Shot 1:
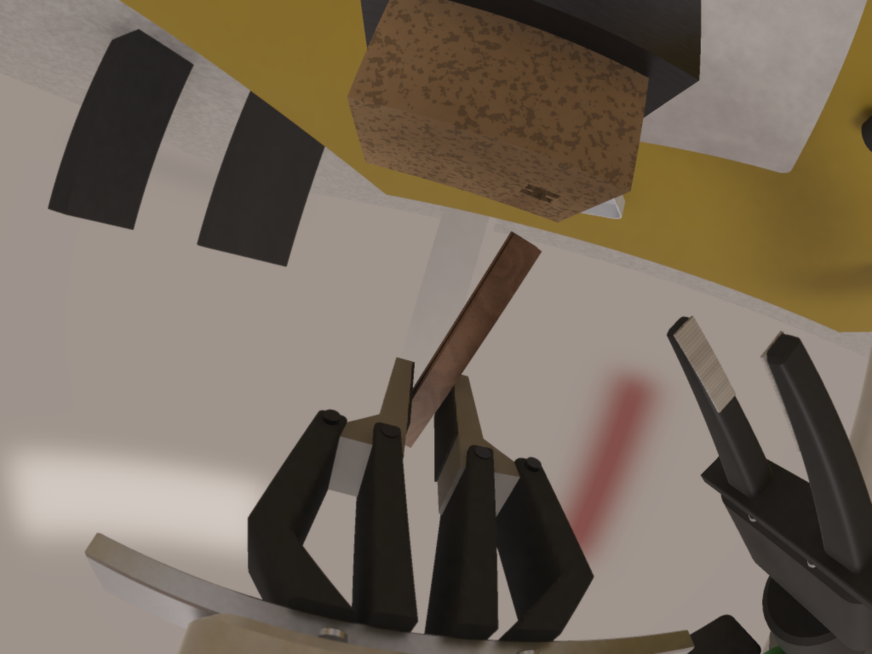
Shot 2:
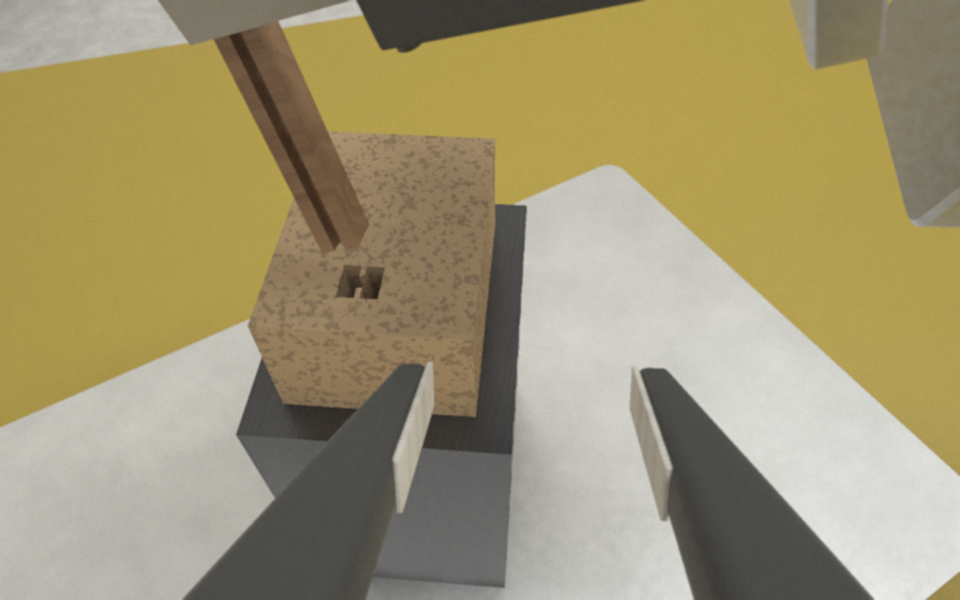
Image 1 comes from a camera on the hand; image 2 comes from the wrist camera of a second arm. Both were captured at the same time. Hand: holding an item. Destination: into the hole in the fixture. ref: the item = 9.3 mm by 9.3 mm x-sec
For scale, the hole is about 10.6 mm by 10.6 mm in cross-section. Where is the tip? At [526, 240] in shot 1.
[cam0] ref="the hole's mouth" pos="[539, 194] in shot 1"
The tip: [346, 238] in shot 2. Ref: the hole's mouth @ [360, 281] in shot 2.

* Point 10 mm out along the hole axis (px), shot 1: [531, 223]
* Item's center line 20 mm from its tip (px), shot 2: [310, 162]
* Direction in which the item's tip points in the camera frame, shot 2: [0.28, 0.77, 0.57]
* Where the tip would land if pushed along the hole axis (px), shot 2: [356, 281]
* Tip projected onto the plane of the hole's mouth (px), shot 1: [538, 194]

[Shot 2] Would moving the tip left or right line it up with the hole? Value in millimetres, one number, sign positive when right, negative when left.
1.0

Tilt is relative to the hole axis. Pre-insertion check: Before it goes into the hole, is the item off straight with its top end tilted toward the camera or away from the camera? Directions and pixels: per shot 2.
Its top end is tilted 19° away from the camera.

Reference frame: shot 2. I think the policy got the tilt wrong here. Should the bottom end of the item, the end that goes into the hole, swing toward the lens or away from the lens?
away

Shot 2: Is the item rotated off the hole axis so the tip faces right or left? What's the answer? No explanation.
Right

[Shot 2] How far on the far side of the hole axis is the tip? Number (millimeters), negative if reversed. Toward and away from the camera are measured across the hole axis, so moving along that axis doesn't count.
0.4

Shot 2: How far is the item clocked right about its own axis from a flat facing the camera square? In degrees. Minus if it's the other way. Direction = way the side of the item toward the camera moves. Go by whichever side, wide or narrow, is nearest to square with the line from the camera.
-30
